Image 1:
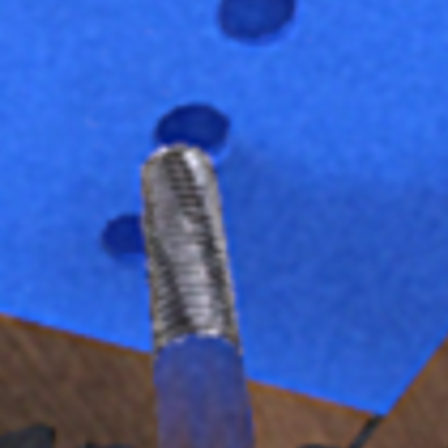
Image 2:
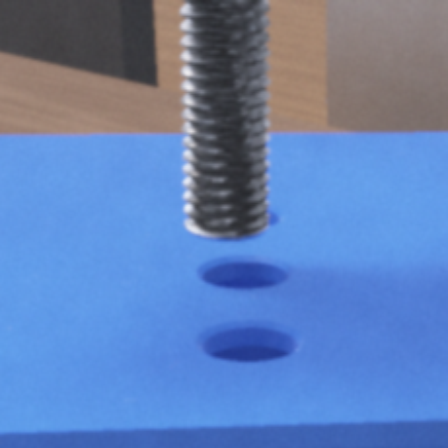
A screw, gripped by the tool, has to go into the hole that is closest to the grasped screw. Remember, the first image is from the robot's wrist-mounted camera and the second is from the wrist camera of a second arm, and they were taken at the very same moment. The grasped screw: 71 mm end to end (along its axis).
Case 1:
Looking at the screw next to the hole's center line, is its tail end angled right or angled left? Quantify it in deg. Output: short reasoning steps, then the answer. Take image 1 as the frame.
Tip at (177, 171)
30 mm back along its center line: (193, 319)
If it were straight, that would be at (190, 316)
The difference has a component of 3.2 px right
At about 7.44 px/mm, that's 3.2 / 7.44 = 0.4 mm
Its tail end leans asin(0.4 / 30) = 1° that way, so its tip points left
So: Right, 1°
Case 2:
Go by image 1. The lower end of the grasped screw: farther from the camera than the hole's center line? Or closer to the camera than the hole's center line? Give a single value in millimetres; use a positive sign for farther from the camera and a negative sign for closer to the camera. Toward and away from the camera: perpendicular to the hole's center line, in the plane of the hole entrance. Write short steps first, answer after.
Image 1: tip at (177, 171), hole at (193, 136)
Image 2: tip at (227, 228), hole at (245, 271)
Let g be the gap along the axis, d the offset away from image 1's camera, and s the offset to the right in image 1
s ≈ -3.1 mm
In image 1 it looks 5.2 mm out along the axis: 0.62 g + 0.78 d + 0.01 s = 5.2
In image 2 it looks 6.0 mm out along the axis: 0.94 g - 0.31 d + 0.17 s = 6.0
Solving: g = 7.3 mm, d = 0.9 mm
So: 0.9
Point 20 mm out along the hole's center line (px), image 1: (203, 220)
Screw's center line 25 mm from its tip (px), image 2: (225, 46)
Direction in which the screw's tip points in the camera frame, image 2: [-0.06, 0.87, 0.49]
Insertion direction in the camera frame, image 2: [-0.03, 0.88, 0.48]
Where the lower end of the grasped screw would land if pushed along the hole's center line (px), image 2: (228, 277)
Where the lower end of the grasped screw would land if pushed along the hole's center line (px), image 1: (175, 142)
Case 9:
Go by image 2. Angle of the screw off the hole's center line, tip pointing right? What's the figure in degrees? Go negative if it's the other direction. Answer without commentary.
-1
